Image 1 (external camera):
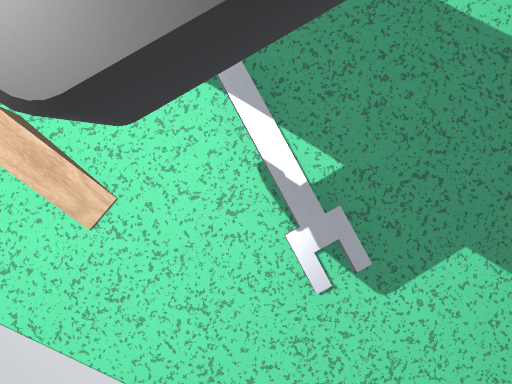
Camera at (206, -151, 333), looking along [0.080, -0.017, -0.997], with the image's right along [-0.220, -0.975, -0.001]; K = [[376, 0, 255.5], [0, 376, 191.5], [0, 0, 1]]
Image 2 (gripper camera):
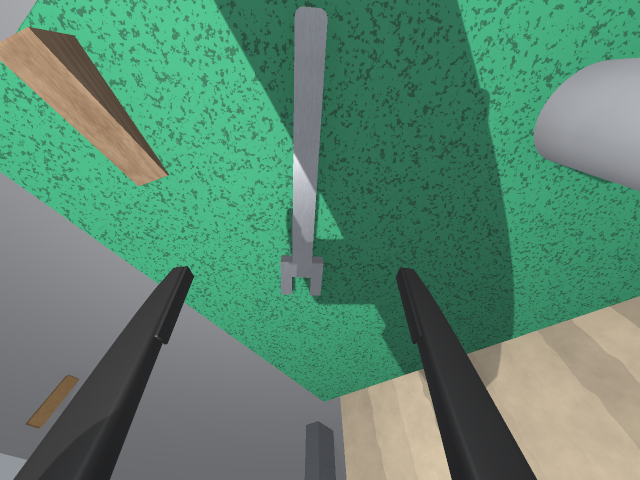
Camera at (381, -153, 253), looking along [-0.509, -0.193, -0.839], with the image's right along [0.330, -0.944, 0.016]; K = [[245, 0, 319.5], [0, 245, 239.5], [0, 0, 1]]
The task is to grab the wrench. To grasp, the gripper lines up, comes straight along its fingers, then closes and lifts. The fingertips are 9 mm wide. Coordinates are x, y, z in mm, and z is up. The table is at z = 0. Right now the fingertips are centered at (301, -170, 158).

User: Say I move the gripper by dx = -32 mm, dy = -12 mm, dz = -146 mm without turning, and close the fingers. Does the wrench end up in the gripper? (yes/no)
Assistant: yes

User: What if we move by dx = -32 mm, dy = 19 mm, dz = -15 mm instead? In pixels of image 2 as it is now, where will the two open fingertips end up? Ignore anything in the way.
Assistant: (166, 286) and (338, 286)

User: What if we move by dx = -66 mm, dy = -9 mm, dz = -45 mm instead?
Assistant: (221, 297) and (351, 297)

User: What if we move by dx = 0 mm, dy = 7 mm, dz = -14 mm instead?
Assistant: (188, 251) and (379, 252)

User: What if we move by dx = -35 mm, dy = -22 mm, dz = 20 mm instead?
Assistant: (215, 355) and (413, 355)

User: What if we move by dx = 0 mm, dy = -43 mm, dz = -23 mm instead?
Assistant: (281, 263) and (448, 264)

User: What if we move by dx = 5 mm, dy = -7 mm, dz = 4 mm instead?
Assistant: (204, 271) and (417, 272)

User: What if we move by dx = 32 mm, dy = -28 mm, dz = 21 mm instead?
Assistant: (250, 263) and (514, 264)

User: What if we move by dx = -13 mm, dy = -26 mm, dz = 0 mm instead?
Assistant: (239, 300) and (427, 300)
